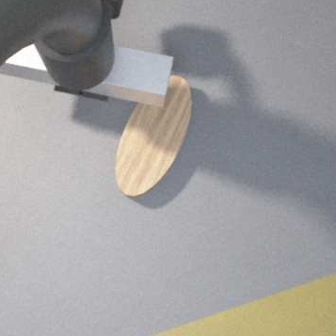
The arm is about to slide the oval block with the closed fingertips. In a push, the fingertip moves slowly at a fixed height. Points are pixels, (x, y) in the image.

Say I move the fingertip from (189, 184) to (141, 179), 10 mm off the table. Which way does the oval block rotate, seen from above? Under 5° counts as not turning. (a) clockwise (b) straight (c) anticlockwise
a

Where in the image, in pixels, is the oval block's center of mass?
(153, 137)
